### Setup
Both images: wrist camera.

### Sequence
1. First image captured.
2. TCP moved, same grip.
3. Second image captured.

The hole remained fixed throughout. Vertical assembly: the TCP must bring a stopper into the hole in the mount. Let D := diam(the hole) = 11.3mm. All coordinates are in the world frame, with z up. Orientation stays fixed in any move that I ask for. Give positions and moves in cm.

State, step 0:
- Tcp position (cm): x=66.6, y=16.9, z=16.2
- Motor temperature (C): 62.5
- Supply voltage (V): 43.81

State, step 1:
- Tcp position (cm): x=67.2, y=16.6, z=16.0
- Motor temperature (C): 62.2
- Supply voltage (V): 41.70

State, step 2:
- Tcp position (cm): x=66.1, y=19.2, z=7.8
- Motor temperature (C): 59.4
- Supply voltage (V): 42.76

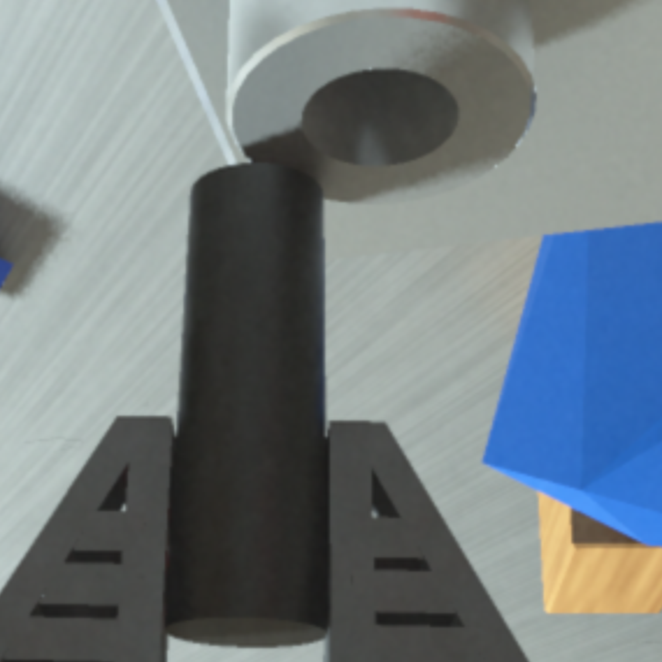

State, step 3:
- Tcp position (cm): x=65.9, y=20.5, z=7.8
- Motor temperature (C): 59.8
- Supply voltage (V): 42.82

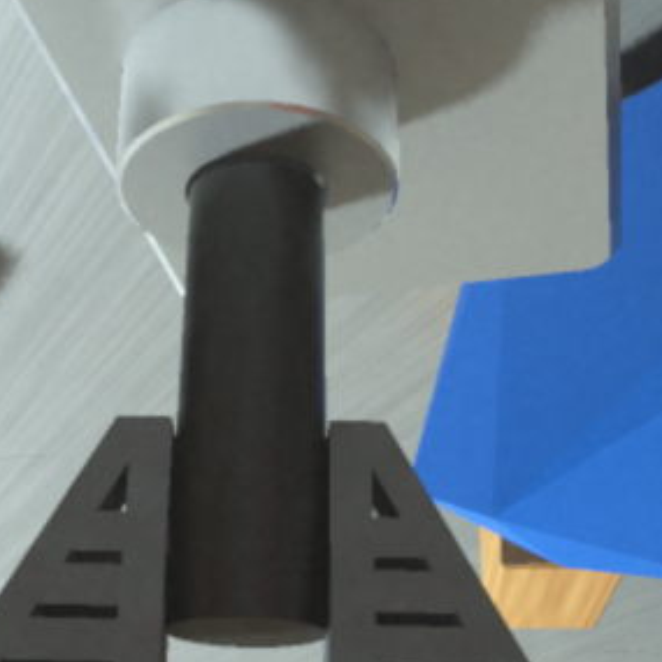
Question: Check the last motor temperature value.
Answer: 59.8 C

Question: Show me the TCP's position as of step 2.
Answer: x=66.1, y=19.2, z=7.8

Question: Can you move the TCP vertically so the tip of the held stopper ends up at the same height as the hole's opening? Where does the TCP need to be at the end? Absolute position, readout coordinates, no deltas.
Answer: x=65.9, y=20.5, z=7.7
